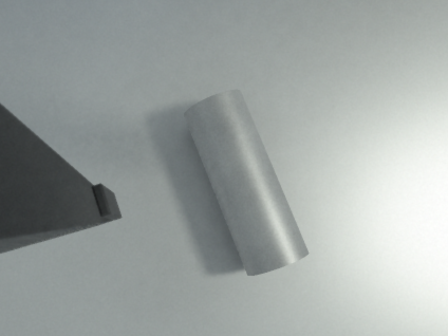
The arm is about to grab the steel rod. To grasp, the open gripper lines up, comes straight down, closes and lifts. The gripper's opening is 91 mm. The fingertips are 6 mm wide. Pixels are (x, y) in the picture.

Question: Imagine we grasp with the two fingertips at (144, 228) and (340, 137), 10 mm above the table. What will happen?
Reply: It's held firmly, and lifts cleanly.
